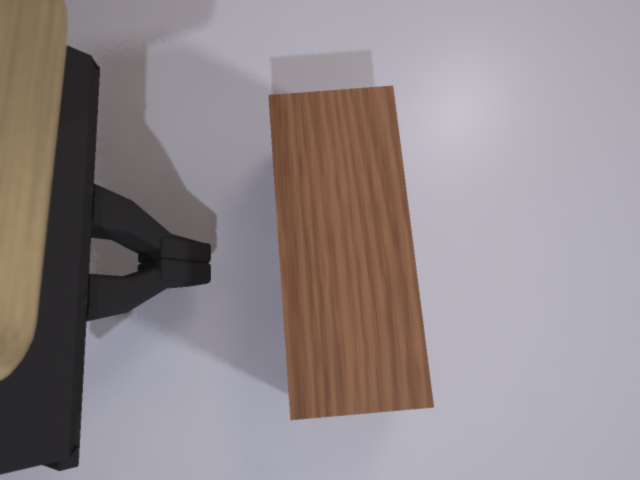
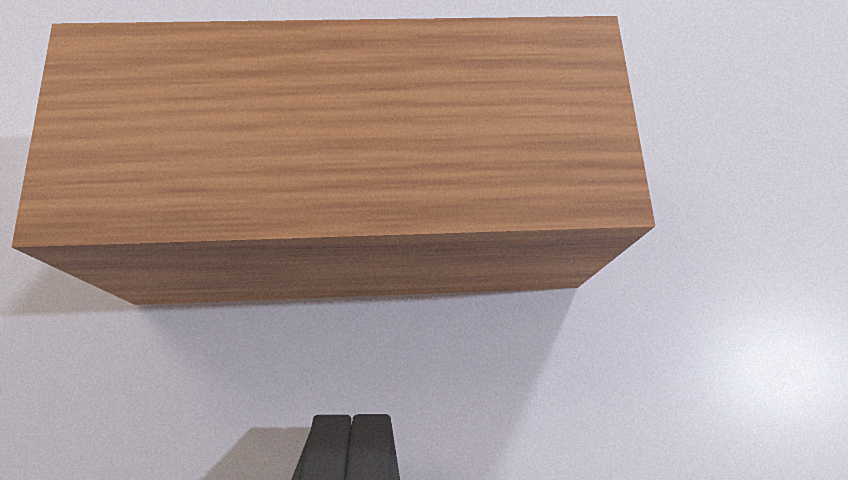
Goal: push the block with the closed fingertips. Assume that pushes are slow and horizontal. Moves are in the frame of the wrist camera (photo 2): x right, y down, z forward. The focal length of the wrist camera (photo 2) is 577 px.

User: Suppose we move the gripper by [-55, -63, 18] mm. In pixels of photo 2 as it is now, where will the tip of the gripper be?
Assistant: [136, 160]

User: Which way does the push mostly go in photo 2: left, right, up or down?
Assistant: up

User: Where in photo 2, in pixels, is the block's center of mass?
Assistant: [352, 174]

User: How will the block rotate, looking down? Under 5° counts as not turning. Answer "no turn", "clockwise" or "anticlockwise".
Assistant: clockwise
